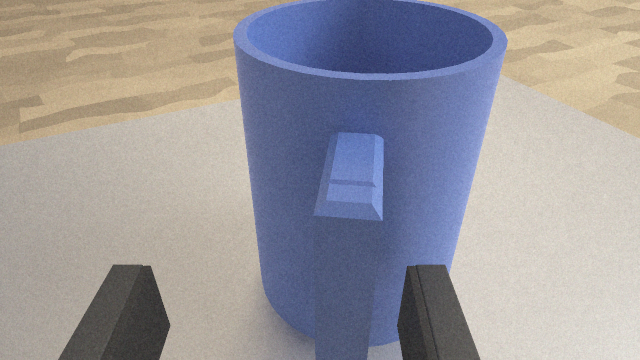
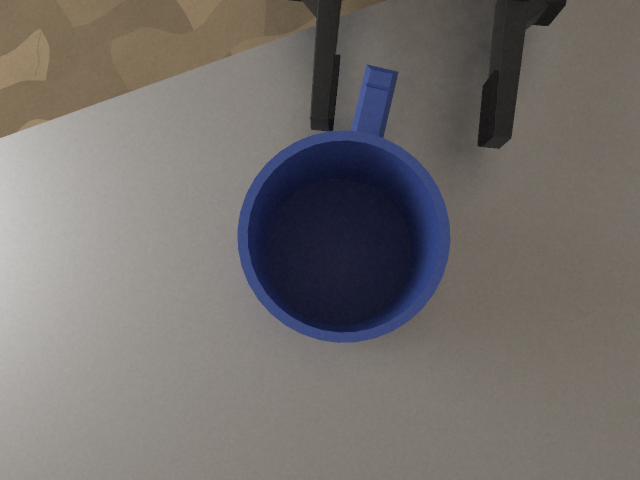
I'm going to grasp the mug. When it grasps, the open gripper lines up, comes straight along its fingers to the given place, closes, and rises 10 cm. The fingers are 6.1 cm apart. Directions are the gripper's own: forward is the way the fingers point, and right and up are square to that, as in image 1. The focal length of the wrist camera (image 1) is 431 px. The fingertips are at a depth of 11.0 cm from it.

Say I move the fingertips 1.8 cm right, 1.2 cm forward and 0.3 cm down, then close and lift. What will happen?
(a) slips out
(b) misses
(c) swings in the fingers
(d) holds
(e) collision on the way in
d
